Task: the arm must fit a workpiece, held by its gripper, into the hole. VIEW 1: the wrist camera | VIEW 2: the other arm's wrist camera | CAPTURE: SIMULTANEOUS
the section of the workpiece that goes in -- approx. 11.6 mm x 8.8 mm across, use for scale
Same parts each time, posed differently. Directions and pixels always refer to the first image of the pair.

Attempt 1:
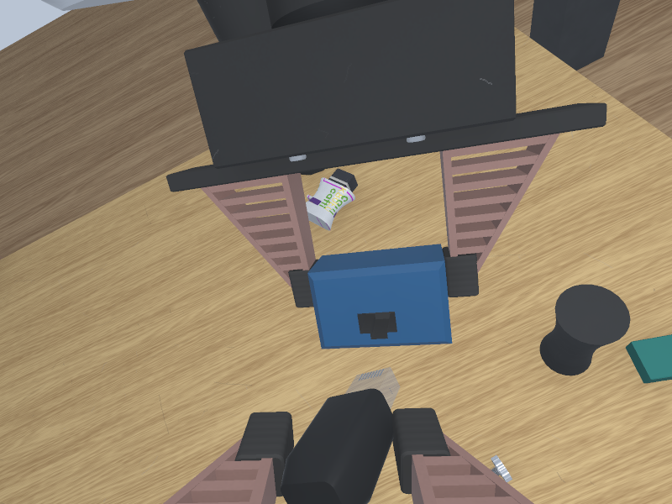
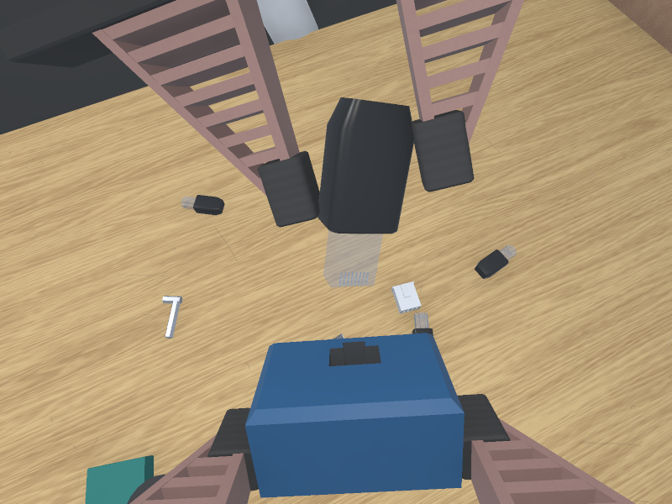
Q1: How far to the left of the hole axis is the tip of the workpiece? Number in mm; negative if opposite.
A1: -3.5
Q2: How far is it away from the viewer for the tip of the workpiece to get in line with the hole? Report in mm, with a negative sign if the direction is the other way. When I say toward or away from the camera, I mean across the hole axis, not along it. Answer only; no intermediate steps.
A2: -11.0
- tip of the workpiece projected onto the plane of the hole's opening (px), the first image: (382, 354)
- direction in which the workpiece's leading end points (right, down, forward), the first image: [0.39, -0.28, 0.88]
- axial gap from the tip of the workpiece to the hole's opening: 14.4 mm

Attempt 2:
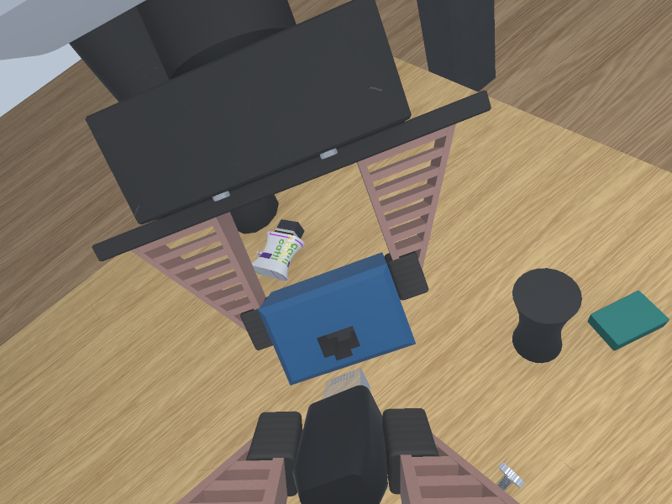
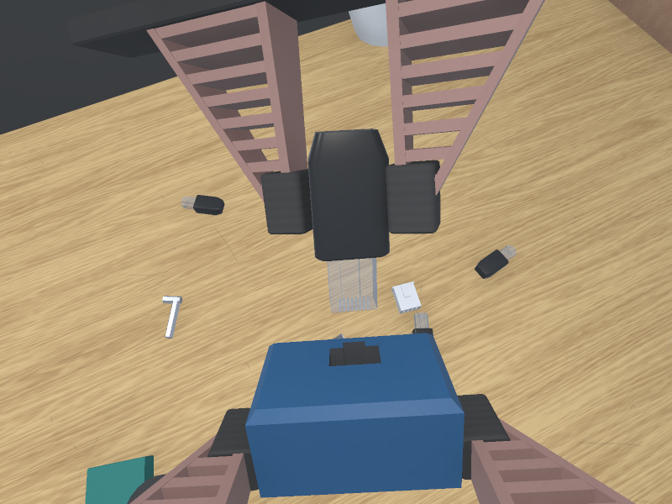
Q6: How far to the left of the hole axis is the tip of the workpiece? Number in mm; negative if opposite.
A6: -3.7
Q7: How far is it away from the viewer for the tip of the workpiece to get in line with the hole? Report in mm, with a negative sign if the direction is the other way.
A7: -9.4
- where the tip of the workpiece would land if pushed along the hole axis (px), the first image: (348, 370)
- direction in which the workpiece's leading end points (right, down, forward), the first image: [0.07, -0.20, 0.98]
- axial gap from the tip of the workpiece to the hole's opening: 8.0 mm

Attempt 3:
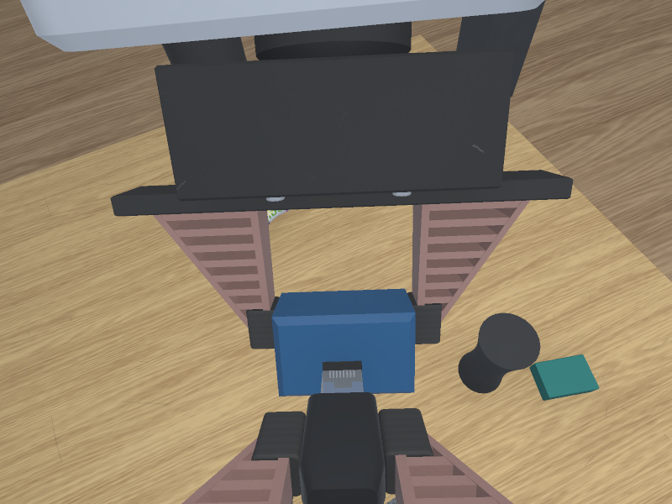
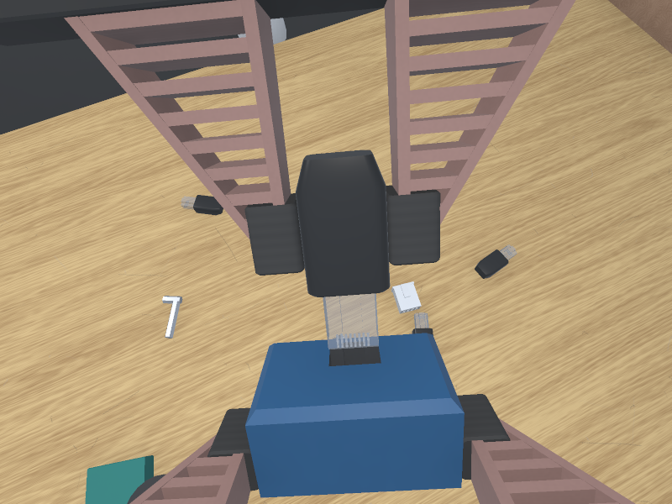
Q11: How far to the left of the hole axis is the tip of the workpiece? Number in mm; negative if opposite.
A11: 0.0
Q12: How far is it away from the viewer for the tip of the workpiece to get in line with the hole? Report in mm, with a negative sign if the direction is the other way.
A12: 0.0
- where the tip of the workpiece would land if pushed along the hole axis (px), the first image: (342, 371)
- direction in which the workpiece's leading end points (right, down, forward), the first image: [0.01, -0.26, 0.97]
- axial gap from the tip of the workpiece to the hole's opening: 4.2 mm

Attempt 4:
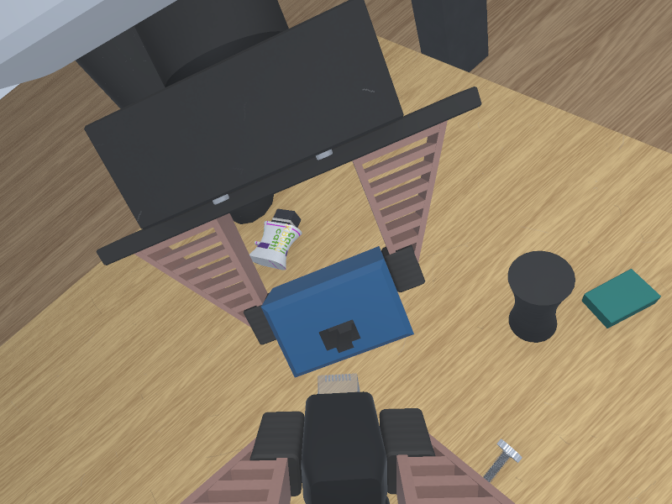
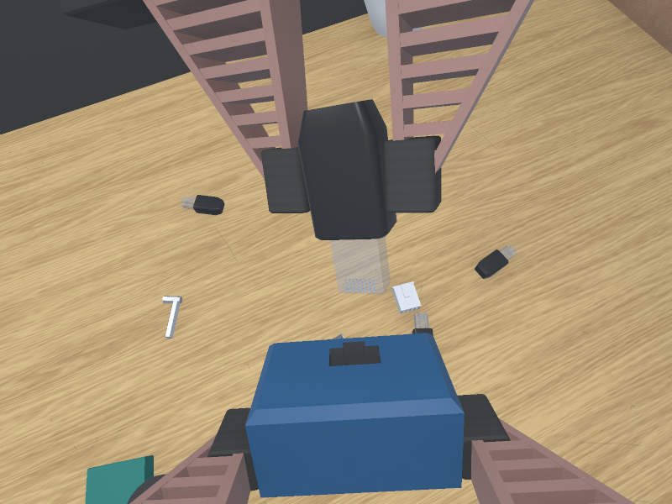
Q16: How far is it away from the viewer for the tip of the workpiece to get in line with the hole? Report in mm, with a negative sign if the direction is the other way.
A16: -9.6
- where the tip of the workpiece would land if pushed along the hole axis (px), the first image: (339, 361)
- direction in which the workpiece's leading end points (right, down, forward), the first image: [-0.03, -0.19, 0.98]
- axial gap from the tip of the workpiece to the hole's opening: 13.6 mm

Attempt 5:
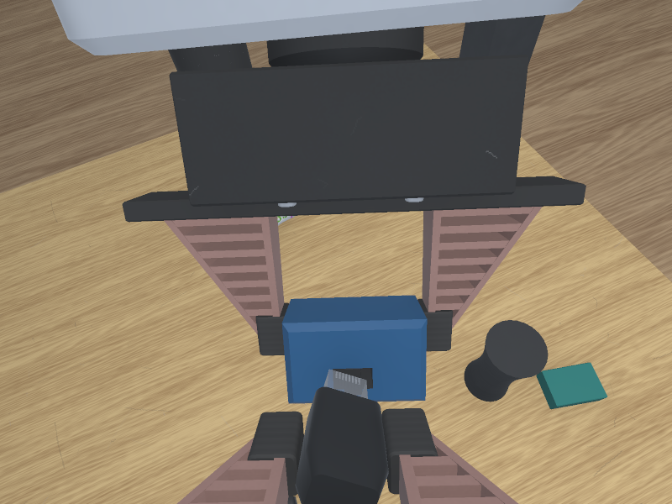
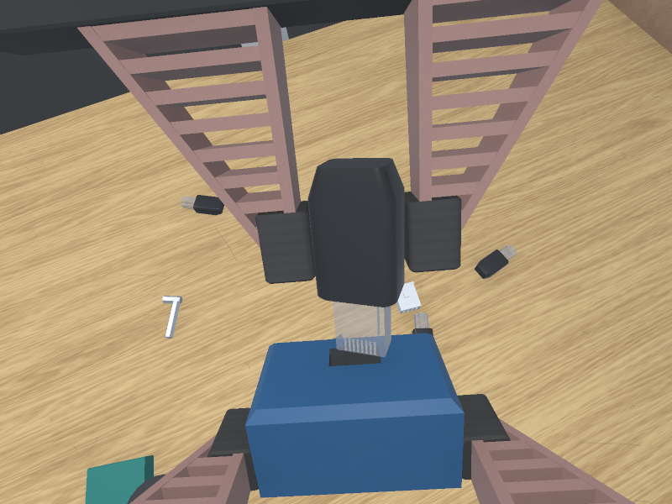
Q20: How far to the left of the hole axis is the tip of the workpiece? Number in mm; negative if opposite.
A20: 2.5
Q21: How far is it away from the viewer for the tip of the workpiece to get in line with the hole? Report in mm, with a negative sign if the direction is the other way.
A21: 0.1
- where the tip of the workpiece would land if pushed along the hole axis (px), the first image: (344, 378)
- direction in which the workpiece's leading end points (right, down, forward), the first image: [0.04, -0.20, 0.98]
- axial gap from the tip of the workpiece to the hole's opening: 2.8 mm
